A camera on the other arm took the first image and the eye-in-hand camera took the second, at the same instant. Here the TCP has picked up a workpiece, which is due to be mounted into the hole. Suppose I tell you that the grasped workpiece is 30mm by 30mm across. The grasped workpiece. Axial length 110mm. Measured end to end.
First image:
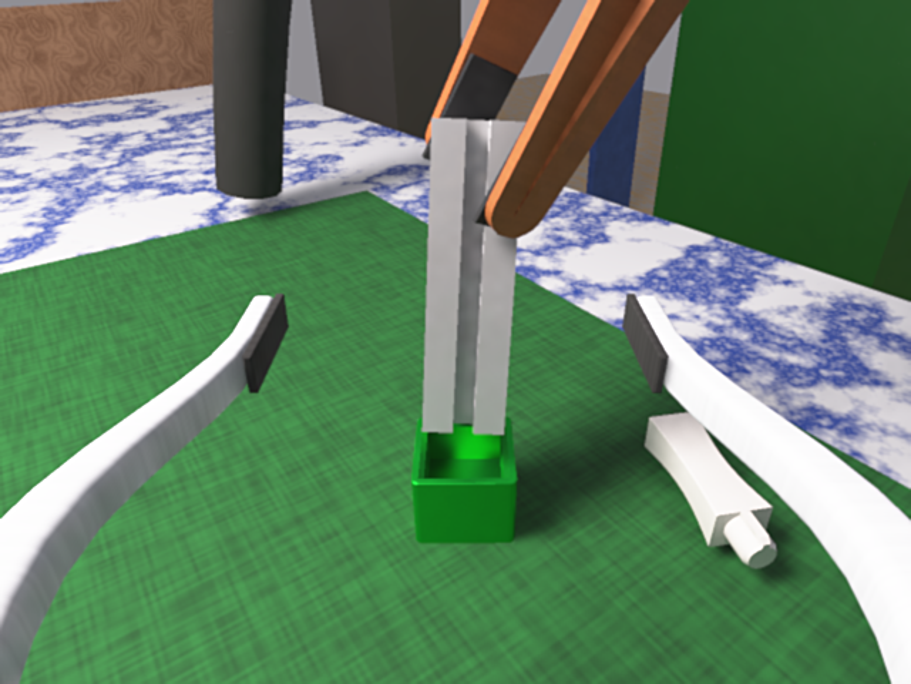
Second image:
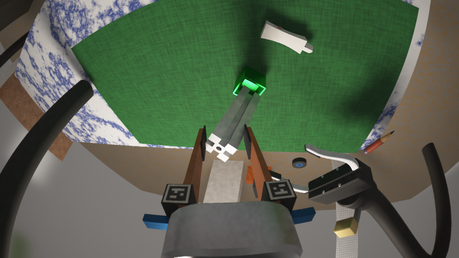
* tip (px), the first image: (462, 416)
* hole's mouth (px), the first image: (464, 447)
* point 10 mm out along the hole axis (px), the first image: (463, 428)
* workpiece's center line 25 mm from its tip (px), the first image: (465, 355)
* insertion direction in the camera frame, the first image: [0.02, 0.86, 0.51]
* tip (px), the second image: (247, 97)
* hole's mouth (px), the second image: (248, 90)
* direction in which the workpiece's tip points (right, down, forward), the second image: [0.36, -0.63, 0.68]
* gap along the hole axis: 16.0 mm
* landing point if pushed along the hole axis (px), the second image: (248, 90)
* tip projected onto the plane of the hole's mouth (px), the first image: (463, 447)
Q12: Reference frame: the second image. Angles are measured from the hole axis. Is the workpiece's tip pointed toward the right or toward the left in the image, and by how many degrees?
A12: Toward the right, 11°
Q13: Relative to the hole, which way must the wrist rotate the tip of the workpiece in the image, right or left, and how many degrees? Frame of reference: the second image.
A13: Left, 11 degrees
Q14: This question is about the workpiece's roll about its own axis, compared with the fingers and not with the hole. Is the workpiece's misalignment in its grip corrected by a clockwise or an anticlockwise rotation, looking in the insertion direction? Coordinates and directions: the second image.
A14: Anticlockwise
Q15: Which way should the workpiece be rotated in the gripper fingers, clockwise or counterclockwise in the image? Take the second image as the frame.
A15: Counterclockwise
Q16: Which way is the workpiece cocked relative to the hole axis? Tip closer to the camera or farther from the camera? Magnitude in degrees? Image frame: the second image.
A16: 9° farther
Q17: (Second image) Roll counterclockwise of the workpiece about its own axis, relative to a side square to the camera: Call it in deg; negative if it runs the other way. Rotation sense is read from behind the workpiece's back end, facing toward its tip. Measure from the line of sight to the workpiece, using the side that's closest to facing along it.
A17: -6
